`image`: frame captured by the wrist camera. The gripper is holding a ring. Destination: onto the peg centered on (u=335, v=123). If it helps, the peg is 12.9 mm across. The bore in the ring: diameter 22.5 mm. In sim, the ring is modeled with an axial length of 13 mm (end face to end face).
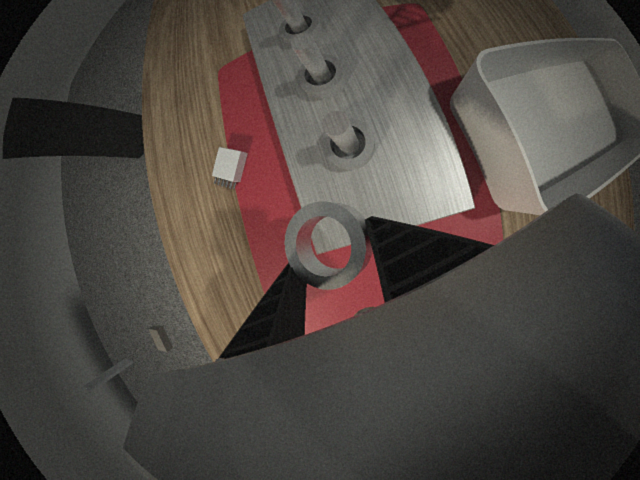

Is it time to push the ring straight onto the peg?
Not yet. Swing the ring's back end 10 deg right and 3 deg down in the image, pivoting on its bottom. Shift the ring 54 mm up in the image. Then slide it straight on.
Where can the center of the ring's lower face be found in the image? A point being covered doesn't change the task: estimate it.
(334, 242)
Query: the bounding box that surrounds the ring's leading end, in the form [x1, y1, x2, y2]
[300, 202, 373, 280]
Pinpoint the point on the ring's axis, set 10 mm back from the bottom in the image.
(324, 245)
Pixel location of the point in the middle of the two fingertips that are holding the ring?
(333, 247)
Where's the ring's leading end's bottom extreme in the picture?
(333, 280)
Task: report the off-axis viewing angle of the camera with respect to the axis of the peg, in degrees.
22 deg
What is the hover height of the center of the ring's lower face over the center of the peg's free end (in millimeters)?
11 mm
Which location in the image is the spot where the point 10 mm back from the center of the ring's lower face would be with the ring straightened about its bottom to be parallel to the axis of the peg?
(329, 247)
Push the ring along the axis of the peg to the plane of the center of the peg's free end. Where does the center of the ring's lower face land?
(339, 237)
